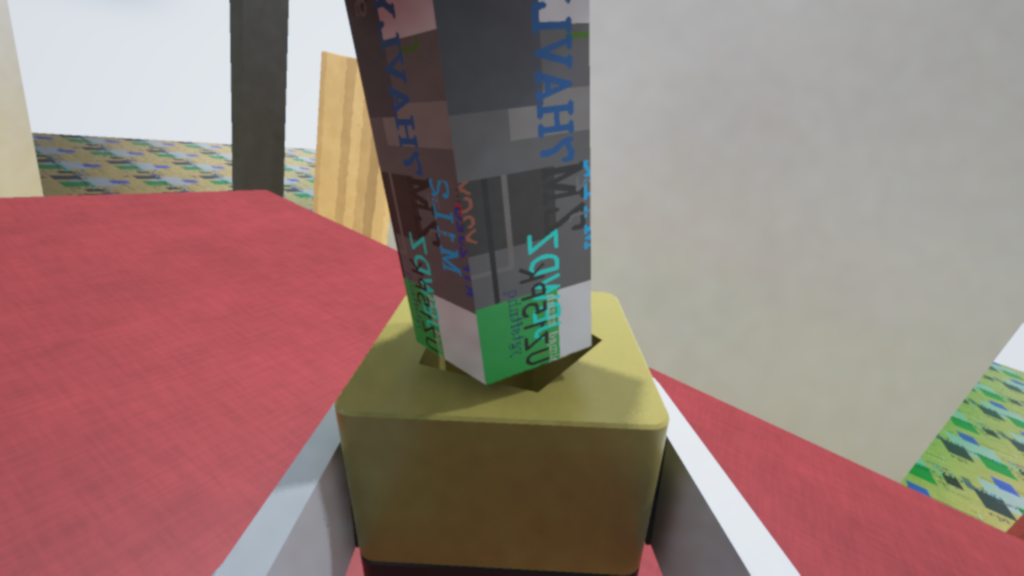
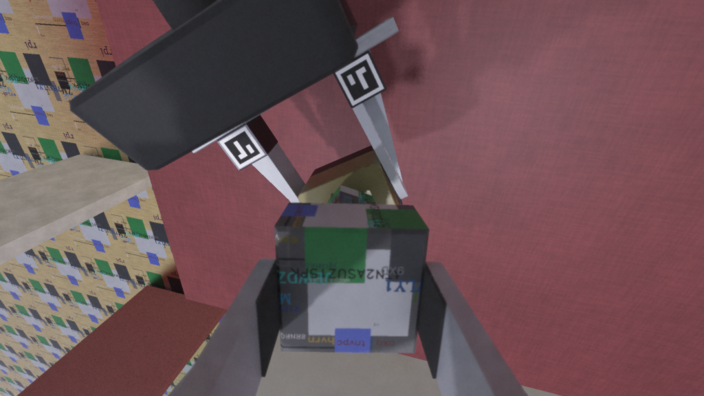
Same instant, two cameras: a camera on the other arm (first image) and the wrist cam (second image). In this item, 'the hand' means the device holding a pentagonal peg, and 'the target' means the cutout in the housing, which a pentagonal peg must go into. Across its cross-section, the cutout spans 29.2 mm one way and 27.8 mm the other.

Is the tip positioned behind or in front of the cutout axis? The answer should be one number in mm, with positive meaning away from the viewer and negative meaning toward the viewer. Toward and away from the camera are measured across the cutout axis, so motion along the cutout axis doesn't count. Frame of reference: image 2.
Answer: -3.8
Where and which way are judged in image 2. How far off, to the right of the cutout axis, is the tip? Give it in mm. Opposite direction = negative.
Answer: -2.3
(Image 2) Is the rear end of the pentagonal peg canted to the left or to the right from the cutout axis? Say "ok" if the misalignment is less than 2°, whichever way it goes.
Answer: right
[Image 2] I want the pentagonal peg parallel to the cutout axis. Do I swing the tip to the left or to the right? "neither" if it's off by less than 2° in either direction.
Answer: right
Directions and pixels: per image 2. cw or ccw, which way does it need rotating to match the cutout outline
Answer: ccw
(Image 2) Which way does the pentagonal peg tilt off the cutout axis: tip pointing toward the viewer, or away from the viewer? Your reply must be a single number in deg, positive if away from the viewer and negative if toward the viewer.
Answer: +5.5
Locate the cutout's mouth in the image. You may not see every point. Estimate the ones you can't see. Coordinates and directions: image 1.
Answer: (507, 336)
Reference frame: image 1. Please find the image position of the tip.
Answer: (506, 333)
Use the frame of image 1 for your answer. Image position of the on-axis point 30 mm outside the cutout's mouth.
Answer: (511, 142)
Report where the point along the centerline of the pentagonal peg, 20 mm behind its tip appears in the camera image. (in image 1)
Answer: (492, 202)
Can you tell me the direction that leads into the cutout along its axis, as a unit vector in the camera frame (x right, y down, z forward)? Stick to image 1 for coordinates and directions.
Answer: [-0.02, 0.92, 0.39]
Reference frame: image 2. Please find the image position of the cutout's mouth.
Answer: (353, 215)
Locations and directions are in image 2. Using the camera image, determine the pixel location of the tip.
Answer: (348, 210)
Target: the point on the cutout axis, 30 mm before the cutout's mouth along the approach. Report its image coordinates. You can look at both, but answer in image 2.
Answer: (348, 248)
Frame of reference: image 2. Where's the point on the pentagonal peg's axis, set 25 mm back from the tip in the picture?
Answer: (349, 232)
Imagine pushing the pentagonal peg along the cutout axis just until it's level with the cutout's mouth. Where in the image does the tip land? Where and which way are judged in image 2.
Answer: (349, 208)
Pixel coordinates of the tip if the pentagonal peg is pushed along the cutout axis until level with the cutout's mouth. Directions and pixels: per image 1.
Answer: (506, 350)
